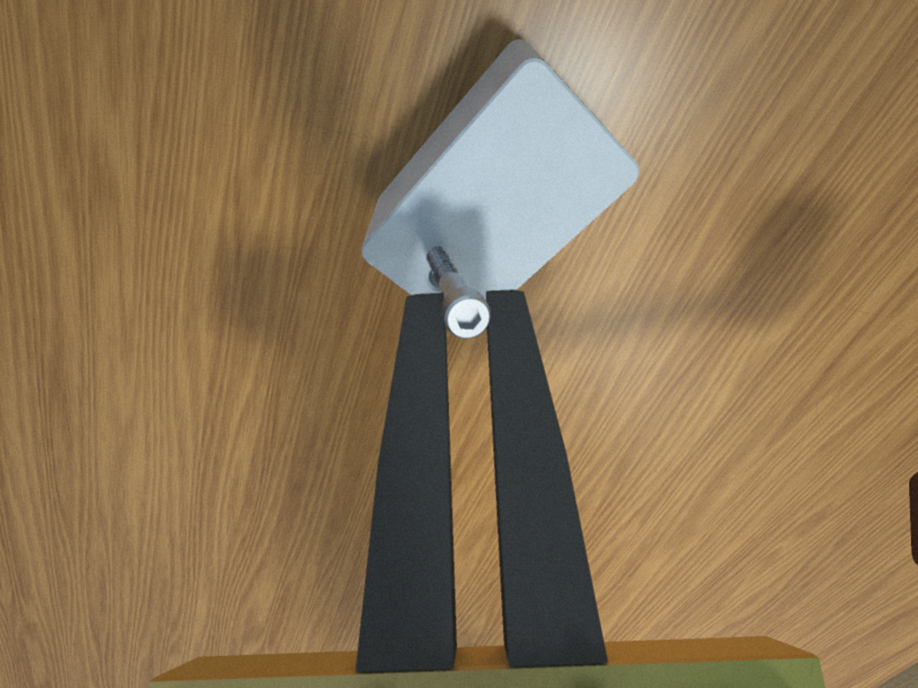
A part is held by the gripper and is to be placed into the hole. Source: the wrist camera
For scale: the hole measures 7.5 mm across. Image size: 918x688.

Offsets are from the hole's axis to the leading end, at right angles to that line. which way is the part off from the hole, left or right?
left

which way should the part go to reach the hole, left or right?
right

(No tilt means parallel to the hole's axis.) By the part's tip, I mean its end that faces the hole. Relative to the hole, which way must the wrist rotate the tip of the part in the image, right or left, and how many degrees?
Right, 10 degrees

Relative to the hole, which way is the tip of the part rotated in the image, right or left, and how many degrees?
Left, 10 degrees

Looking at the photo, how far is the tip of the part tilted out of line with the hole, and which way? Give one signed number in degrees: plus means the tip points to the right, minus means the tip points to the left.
-10°

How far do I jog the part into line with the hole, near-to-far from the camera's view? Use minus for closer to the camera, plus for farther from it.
+7.2 mm

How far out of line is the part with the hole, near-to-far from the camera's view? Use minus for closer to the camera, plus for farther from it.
-7.2 mm

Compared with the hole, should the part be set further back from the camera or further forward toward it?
Further back

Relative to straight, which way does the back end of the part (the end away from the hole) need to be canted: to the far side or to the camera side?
Far side
